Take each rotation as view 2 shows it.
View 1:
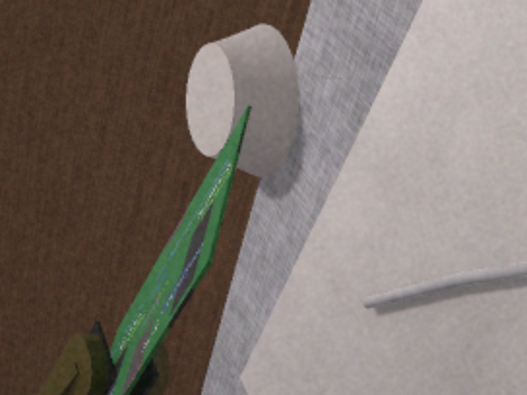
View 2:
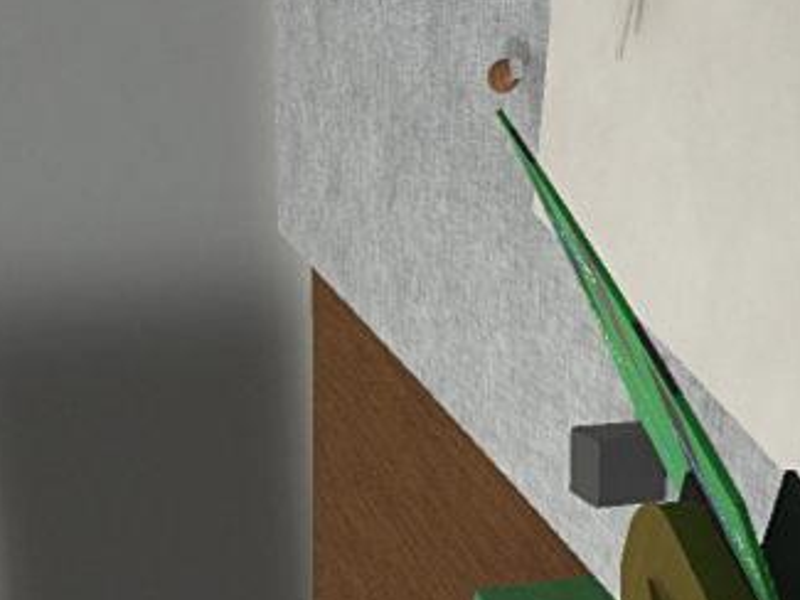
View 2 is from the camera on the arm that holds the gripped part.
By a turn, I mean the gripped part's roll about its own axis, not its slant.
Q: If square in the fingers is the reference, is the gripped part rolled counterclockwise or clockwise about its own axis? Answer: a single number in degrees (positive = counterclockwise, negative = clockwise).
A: 30.9
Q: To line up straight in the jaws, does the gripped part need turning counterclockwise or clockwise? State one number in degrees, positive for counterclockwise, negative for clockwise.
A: -30.9
